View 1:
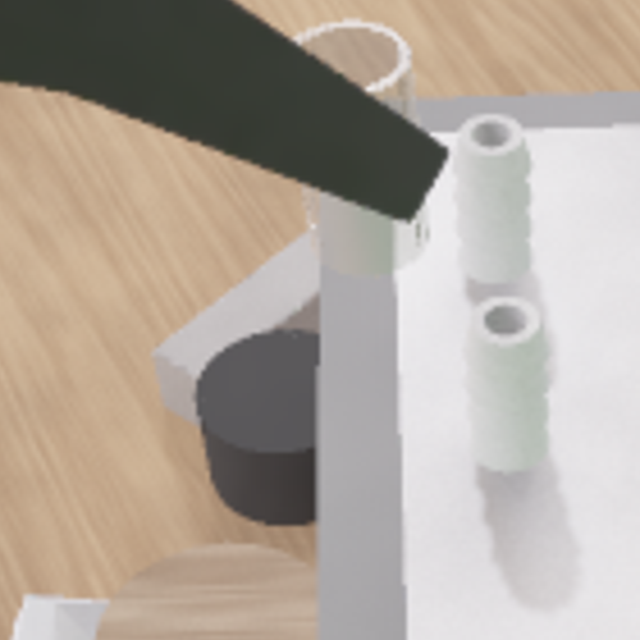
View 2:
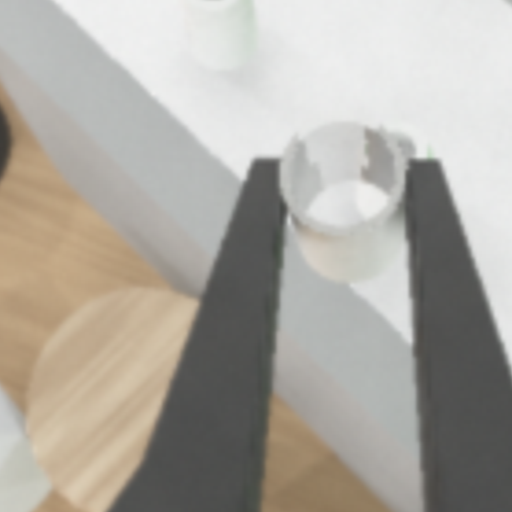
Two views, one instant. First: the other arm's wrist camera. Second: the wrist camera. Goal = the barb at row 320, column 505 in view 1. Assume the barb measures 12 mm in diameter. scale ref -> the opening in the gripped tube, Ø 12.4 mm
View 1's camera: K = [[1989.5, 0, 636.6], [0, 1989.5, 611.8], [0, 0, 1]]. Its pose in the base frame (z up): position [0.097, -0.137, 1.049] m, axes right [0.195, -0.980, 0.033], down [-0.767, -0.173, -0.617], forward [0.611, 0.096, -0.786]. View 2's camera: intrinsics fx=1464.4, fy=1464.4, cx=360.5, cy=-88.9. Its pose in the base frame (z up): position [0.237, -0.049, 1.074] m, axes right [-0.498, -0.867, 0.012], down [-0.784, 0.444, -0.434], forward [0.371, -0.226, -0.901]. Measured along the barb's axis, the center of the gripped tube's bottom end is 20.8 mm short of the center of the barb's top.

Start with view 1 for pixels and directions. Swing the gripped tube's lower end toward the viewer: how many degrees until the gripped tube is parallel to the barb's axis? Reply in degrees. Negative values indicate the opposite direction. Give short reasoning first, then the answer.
If it were straight, the gripped tube would be seen about 49° from end-on
It's seen about 51° from end-on
Its back end leans 51 - 49 = 2° away from the viewer, so its lower end points toward the viewer
Answer: -2

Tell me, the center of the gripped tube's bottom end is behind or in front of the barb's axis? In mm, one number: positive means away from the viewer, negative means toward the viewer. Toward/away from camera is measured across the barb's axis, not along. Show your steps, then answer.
View 1: lower end at [370, 239], barb at [505, 320]
View 2: lower end at [351, 227], barb at [396, 150]
Let g be the gap along the axis, d the offset away from view 1's camera, and s the offset to the right in view 1
s ≈ -16.7 mm
In view 1 it looks 10.2 mm out along the axis: 0.73 g + 0.69 d + 0.03 s = 10.2
In view 2 it looks -4.6 mm across the axis (right is positive): -0.81 d + 0.59 s = -4.6
Solving: g = 20.8 mm, d = -6.5 mm
Answer: -6.5
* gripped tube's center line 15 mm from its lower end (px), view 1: [357, 139]
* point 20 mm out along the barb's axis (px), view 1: [502, 204]
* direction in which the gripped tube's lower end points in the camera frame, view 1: [0.00, 0.64, 0.77]
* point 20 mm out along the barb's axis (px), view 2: [400, 108]
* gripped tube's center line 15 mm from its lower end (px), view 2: [346, 197]
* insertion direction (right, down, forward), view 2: [-0.01, 0.43, 0.90]
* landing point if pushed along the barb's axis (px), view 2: [350, 261]
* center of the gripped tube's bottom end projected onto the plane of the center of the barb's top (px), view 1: [381, 360]

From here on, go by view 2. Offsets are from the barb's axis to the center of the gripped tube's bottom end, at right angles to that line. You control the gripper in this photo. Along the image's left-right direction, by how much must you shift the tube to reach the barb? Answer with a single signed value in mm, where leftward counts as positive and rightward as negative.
-6.7 mm
